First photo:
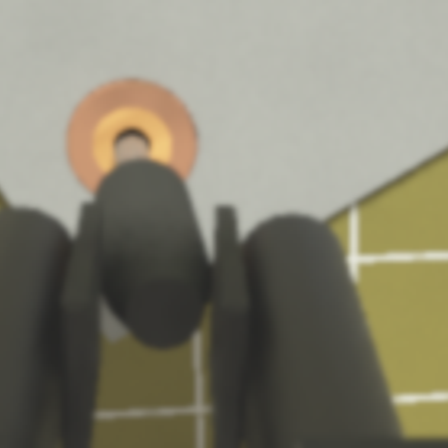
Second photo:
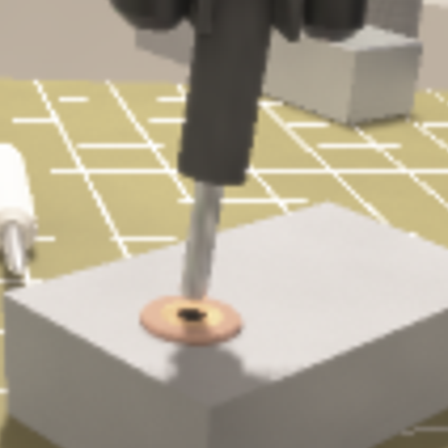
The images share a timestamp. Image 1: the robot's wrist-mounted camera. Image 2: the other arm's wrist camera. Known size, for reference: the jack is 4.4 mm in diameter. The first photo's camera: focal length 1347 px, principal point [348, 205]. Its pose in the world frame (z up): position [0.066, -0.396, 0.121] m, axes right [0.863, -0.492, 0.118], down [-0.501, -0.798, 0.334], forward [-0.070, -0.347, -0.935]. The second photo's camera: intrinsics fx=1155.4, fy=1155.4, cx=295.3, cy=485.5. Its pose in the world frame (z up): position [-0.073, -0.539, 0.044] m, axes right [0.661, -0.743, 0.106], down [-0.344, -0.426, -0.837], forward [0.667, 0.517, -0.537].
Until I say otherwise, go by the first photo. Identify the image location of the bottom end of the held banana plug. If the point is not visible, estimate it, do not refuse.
[131, 152]

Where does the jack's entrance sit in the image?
[132, 145]

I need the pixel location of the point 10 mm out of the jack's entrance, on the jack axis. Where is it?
[129, 173]

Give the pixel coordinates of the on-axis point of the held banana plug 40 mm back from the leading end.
[159, 288]

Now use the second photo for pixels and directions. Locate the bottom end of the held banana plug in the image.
[192, 297]

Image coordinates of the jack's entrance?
[191, 314]

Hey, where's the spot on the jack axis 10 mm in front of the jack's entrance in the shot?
[195, 249]

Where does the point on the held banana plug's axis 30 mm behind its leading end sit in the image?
[225, 84]

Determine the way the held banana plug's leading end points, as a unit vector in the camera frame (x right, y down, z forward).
[-0.19, 0.85, 0.50]

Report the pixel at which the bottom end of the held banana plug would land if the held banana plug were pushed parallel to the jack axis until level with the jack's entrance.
[191, 314]

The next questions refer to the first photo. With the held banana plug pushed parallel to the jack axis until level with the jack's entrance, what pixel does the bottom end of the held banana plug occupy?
[132, 145]

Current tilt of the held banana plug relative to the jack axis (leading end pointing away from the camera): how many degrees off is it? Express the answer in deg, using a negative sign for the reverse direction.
2

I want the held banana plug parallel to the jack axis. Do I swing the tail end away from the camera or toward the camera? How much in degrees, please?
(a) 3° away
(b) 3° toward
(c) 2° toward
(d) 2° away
d

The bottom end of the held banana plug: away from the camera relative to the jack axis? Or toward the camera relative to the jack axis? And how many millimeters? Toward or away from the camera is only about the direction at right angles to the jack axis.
0 mm

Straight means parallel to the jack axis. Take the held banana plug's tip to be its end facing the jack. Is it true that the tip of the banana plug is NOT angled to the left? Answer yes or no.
no

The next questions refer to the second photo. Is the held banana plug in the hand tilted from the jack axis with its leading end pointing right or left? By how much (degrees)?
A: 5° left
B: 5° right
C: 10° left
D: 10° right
A

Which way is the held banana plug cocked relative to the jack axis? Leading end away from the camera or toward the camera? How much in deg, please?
toward, 2°

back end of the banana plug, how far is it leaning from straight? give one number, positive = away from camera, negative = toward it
+2°
